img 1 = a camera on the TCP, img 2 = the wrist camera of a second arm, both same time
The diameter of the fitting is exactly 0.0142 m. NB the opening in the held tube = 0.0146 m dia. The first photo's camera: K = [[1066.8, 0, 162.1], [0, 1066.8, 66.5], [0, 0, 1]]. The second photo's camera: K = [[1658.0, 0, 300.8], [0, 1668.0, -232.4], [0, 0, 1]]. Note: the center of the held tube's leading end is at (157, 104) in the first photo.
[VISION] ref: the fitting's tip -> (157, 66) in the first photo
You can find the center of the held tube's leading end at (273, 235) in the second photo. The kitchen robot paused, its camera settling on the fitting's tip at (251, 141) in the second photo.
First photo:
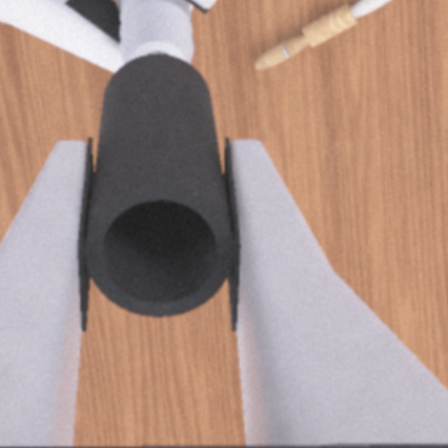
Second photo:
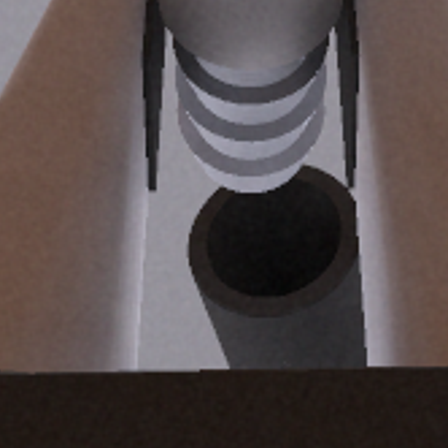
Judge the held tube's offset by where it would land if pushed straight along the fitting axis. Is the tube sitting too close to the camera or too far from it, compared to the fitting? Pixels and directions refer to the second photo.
Too close

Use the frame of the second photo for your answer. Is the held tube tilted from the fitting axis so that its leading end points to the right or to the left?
Left

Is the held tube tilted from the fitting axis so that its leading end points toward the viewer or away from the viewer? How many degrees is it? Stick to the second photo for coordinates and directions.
Away, 8 degrees

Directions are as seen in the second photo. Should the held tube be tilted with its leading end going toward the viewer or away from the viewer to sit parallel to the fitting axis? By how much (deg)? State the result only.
Toward, 8 degrees
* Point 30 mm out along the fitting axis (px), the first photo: (159, 164)
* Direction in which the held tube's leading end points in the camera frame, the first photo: [-0.01, -0.32, 0.95]
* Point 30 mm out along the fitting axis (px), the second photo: (252, 275)
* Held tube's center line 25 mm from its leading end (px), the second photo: (314, 359)
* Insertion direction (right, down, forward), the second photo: [0.02, -0.67, -0.74]
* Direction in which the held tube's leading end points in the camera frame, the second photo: [-0.18, -0.75, -0.64]
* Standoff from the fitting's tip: 17 mm
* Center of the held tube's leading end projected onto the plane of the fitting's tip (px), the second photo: (275, 156)
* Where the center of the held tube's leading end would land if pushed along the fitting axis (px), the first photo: (156, 53)

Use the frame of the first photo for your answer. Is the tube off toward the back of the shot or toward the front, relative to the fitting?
Toward the front

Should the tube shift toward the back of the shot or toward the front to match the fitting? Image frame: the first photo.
Toward the back
